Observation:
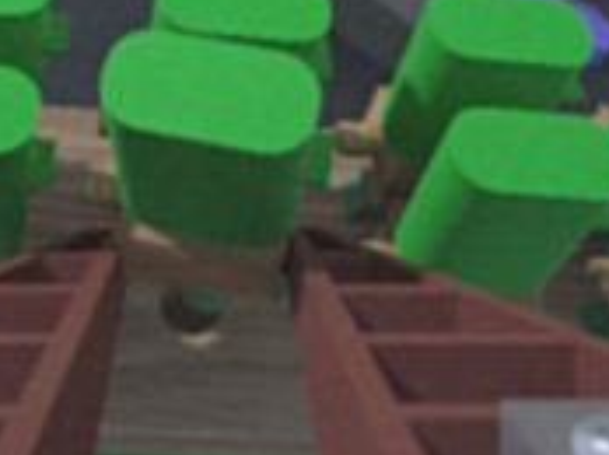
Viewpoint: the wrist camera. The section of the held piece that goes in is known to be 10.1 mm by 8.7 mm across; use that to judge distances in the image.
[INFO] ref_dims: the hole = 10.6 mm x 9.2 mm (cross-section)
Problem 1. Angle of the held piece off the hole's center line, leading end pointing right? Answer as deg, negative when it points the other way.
6.8
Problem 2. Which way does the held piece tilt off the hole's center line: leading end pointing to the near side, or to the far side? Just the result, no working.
far side
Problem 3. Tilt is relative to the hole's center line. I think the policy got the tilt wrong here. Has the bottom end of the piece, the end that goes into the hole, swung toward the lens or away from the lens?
away
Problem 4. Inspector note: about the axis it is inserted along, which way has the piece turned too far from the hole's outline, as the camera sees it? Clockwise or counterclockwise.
clockwise
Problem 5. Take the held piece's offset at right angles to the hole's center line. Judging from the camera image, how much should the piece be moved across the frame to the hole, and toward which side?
1.4 mm toward the left
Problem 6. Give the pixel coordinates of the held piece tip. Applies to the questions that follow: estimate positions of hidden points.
[209, 282]
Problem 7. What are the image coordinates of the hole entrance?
[190, 306]
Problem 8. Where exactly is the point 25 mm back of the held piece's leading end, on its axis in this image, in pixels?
[209, 208]
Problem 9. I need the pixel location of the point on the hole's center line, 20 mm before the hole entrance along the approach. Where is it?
[212, 240]
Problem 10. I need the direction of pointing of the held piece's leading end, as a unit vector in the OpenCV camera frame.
[0.00, 0.59, 0.81]
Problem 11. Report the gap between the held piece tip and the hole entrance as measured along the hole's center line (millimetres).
9.7
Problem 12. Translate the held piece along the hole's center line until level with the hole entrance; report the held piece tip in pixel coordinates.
[198, 311]
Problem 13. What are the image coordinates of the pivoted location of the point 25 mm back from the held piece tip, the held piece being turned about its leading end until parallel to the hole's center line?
[241, 191]
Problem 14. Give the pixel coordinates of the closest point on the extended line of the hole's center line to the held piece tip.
[200, 276]
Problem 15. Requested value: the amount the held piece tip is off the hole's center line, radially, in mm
1.5
